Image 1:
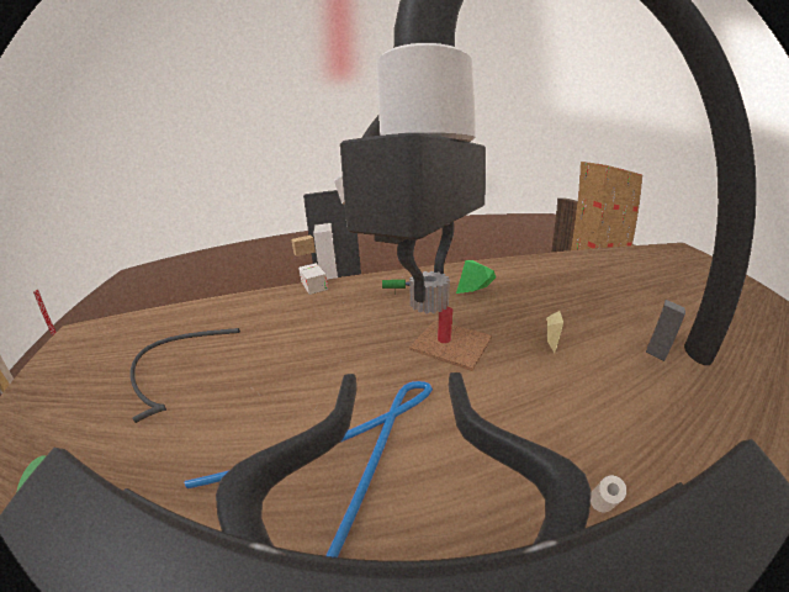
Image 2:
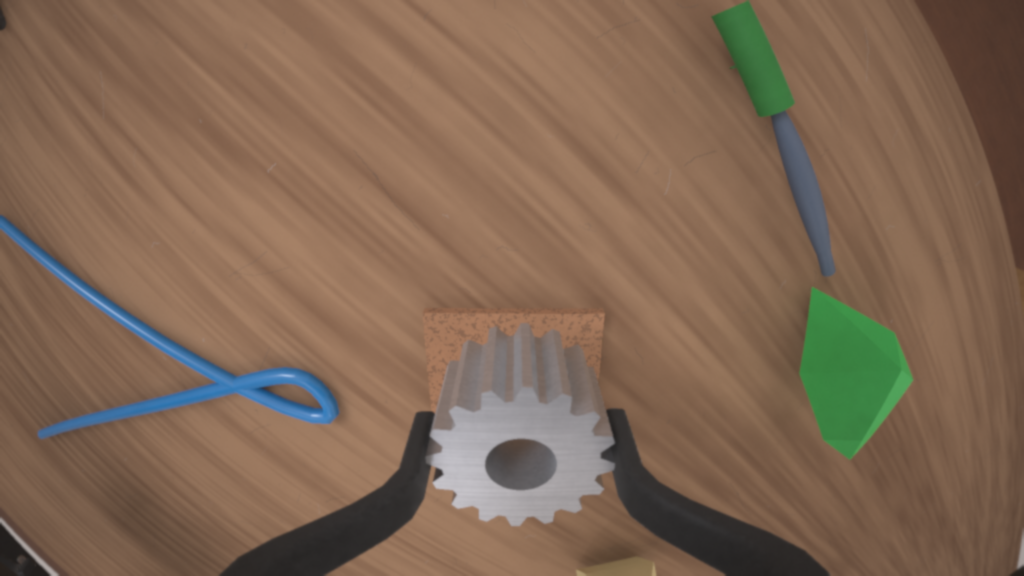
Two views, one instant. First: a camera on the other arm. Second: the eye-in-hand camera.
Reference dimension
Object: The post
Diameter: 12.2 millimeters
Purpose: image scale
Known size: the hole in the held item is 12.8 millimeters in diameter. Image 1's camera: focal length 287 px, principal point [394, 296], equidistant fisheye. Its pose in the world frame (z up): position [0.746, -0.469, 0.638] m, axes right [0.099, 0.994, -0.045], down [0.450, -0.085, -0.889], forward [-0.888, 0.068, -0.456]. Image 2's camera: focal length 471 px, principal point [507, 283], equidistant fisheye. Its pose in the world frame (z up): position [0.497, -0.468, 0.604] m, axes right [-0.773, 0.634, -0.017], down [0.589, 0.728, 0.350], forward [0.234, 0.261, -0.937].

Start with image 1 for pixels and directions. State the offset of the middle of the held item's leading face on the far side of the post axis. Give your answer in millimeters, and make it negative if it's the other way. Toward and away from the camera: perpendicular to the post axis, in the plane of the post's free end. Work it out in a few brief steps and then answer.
Image 1: leading end at [429, 303], post at [445, 309]
Image 2: leading end at [520, 392], post at [509, 450]
Let g be the gap along the axis, d the offset away from image 1's camera, and s the offset to the right in image 1
s ≈ -14.3 mm
In image 1 it looks 4.5 mm out along the axis: 0.87 g + 0.5 d + 0.02 s = 4.5
In image 2 it looks 2.1 mm across the axis (right is positive): 0.9 d + 0.44 s = 2.1
Solving: g = 0.1 mm, d = 9.3 mm
=> +9.3
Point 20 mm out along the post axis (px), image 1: [446, 288]
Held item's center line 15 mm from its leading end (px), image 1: [429, 288]
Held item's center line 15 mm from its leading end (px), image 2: [520, 435]
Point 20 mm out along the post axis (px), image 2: [507, 511]
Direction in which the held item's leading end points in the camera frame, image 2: [0.02, -0.35, 0.94]
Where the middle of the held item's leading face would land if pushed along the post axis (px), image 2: [520, 392]
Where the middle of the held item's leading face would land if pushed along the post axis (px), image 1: [429, 304]
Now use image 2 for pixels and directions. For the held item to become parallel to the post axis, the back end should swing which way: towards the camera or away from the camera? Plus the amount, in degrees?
0°
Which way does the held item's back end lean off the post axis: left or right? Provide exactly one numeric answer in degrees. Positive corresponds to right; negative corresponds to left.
0
